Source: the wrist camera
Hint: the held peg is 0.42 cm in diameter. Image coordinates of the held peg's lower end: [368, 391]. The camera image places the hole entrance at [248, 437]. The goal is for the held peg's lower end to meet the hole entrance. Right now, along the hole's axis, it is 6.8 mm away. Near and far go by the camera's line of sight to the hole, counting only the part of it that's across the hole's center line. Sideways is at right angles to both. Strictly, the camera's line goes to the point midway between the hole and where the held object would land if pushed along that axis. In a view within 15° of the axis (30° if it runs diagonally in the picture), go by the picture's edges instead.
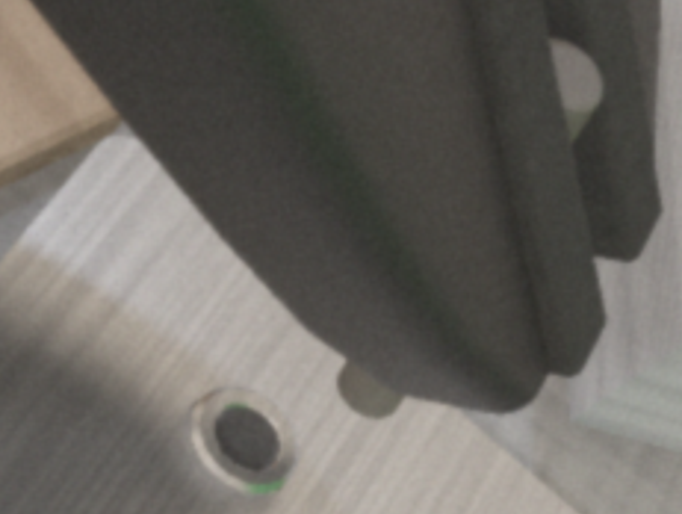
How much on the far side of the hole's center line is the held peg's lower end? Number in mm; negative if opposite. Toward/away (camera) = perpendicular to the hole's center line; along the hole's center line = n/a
4.7
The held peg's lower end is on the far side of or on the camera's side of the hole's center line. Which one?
far side
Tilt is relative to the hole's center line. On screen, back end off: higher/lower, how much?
Higher, 10°
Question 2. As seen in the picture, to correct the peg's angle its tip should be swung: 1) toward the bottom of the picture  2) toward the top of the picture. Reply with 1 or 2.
2
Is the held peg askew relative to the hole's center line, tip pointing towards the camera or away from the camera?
away
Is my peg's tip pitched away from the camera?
Yes.
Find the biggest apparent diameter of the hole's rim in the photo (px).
74
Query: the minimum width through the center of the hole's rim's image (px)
56
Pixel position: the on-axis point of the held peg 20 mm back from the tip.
[477, 216]
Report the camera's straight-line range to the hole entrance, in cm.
14.1 cm
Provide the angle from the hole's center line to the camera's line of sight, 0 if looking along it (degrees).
34
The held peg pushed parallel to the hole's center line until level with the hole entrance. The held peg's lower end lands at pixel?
[319, 429]
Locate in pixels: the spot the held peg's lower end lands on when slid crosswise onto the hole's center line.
[296, 397]
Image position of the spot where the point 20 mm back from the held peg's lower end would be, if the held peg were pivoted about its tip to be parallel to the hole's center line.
[534, 258]
